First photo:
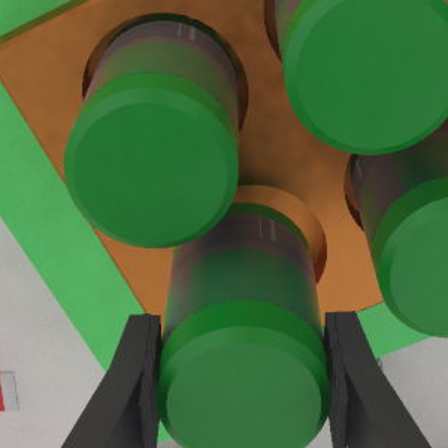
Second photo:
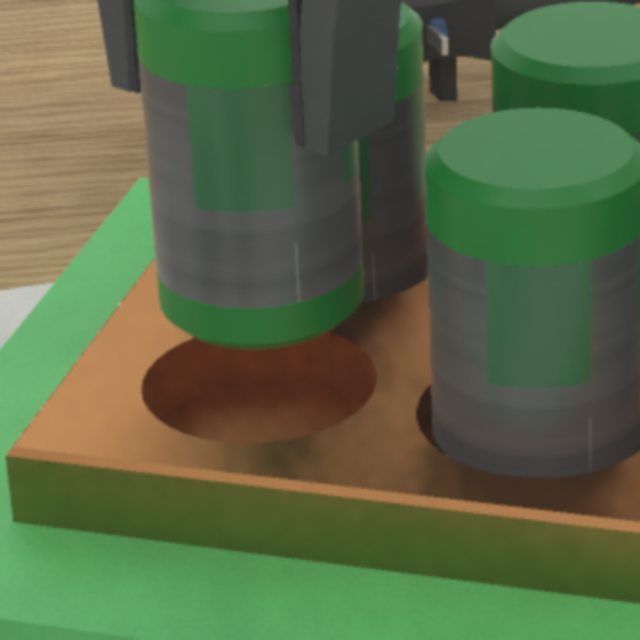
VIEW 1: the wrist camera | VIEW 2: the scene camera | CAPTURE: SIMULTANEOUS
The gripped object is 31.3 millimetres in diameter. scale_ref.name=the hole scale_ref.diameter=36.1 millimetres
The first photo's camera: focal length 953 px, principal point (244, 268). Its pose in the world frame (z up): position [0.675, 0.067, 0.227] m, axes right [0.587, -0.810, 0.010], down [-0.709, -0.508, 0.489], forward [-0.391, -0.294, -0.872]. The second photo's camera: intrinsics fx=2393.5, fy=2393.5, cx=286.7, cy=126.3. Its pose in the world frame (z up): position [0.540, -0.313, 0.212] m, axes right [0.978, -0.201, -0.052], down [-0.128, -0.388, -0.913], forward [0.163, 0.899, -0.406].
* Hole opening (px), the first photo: (251, 254)
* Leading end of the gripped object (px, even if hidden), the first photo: (241, 261)
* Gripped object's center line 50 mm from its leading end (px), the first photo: (243, 395)
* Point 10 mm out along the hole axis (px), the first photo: (251, 275)
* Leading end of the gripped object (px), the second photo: (262, 305)
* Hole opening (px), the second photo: (259, 381)
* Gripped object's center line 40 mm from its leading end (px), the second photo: (246, 63)
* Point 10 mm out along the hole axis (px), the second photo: (255, 323)
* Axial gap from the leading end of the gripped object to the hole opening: 10.7 mm
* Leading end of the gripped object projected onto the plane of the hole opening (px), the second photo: (266, 366)
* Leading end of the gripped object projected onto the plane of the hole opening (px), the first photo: (241, 239)

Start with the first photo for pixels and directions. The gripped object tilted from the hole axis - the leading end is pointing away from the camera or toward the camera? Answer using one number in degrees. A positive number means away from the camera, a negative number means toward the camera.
0

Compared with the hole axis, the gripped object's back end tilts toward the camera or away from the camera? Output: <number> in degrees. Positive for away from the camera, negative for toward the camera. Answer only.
0

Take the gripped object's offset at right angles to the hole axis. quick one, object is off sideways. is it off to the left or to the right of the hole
to the left

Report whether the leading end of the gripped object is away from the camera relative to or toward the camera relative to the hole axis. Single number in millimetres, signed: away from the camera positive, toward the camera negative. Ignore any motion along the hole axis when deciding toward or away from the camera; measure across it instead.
-4.1

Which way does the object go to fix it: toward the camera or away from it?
Away from the camera, 4.1 mm.

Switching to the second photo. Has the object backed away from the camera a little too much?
Yes

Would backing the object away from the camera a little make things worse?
Yes
